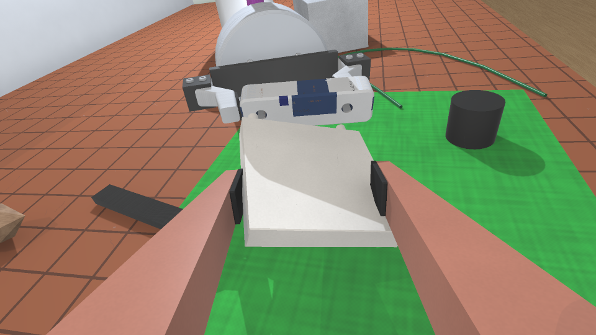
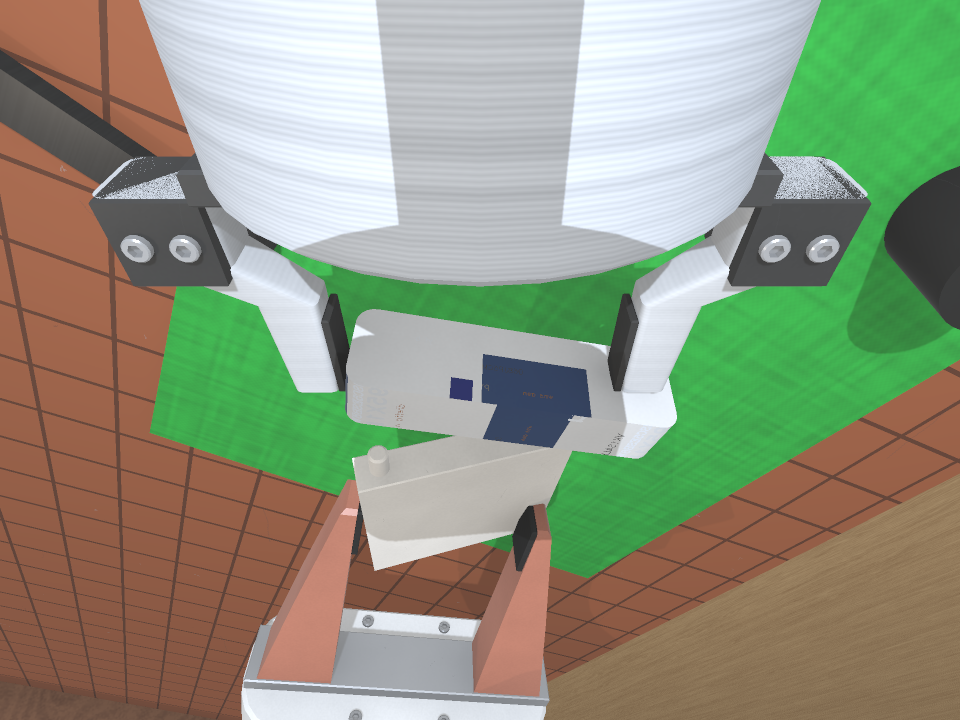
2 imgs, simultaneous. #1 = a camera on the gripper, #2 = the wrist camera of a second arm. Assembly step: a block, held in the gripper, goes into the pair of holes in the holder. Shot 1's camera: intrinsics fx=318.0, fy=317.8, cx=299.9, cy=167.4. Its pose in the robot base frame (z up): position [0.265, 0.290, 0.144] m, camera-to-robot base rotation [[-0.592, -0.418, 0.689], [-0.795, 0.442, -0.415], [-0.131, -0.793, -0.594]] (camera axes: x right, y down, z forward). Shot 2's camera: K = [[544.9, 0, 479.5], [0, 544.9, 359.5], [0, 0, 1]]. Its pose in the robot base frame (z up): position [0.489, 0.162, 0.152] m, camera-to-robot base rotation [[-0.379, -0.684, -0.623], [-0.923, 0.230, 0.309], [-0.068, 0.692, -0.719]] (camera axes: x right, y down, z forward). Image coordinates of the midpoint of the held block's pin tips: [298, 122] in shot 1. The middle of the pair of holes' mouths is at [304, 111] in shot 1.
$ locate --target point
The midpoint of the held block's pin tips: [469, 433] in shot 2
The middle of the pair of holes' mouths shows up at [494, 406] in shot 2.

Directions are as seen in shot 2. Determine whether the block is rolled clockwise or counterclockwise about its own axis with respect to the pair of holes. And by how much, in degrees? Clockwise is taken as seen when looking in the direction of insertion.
Clockwise, 18 deg
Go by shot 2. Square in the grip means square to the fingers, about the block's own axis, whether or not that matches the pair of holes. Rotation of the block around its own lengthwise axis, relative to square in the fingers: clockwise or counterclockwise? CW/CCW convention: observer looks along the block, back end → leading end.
Clockwise
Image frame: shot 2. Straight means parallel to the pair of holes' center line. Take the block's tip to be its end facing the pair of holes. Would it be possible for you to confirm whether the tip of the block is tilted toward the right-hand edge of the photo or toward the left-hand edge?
It is tilted toward the left-hand edge.
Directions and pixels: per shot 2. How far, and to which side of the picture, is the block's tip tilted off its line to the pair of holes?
7° to the left
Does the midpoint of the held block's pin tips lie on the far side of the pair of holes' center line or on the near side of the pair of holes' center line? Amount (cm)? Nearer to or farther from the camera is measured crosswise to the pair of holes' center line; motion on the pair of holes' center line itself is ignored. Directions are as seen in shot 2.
Near side, 0.25 cm
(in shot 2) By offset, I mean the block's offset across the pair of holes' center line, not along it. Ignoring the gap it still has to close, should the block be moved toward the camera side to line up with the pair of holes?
No
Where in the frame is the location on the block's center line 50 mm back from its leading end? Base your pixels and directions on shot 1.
[318, 192]
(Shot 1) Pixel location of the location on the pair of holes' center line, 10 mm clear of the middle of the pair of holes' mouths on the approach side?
[305, 122]
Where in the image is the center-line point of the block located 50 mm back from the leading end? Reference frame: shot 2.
[458, 509]
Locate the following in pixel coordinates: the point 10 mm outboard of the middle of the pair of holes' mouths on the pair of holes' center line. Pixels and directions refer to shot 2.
[485, 427]
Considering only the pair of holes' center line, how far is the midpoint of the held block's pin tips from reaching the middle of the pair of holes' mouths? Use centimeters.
1.16 cm
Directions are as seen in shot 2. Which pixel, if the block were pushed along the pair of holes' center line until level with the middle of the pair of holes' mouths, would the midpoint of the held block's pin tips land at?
[478, 409]
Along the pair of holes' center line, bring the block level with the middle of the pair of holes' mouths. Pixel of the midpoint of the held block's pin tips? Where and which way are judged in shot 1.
[297, 109]
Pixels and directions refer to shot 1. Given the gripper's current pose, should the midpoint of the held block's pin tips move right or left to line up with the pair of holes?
Right
